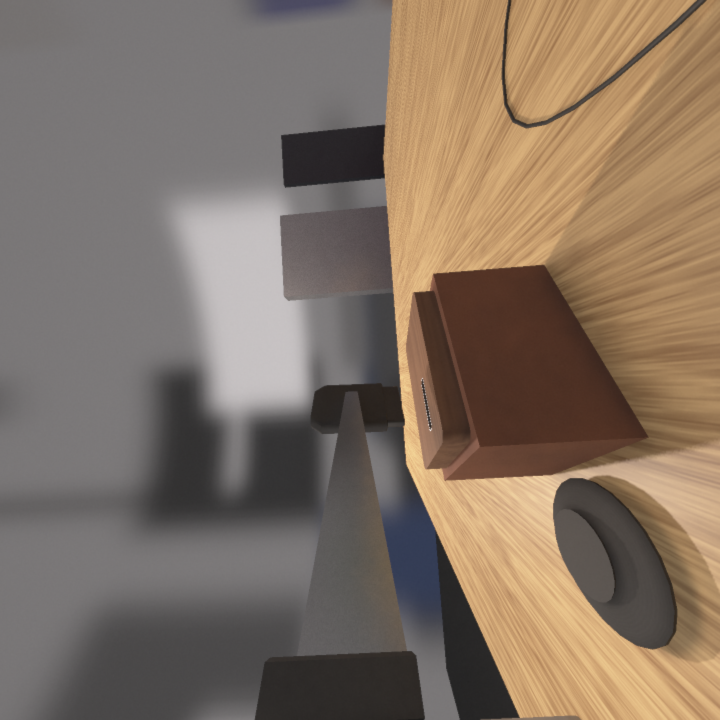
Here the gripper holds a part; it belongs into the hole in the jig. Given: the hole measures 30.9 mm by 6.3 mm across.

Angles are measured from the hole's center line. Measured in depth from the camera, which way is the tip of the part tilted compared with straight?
Away from the camera
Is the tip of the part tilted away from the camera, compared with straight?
Yes
